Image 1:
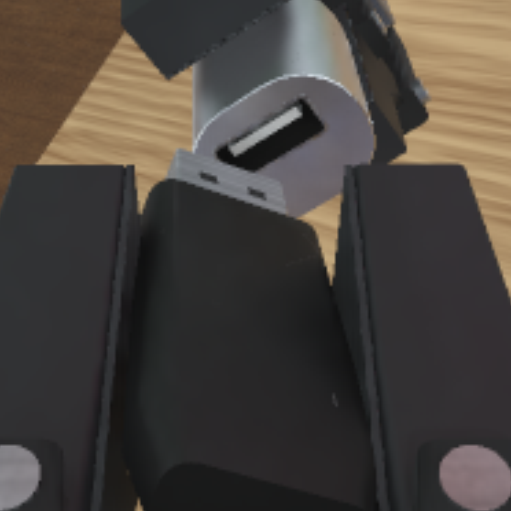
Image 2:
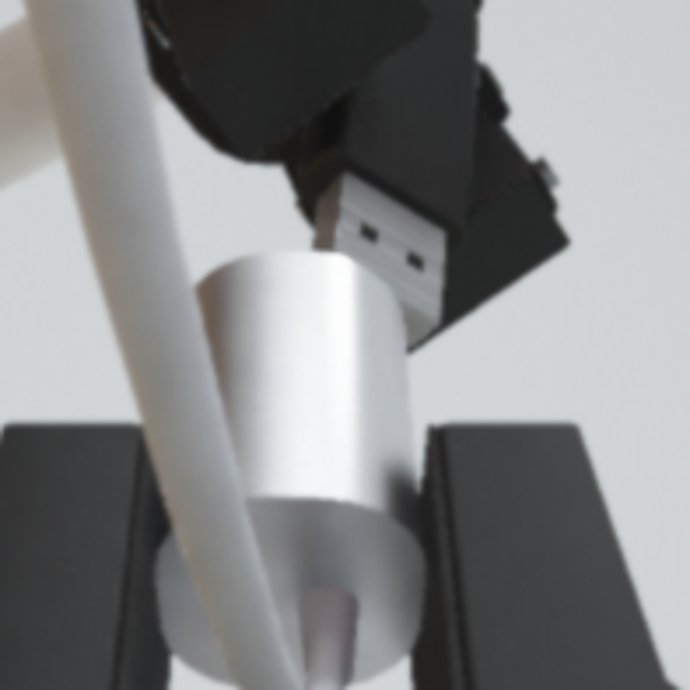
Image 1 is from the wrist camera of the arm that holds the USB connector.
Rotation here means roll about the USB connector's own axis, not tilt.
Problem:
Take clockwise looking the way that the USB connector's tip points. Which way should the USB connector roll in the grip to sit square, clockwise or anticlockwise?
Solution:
Anticlockwise
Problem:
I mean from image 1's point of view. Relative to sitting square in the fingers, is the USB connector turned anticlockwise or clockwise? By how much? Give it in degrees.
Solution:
Clockwise, 21°
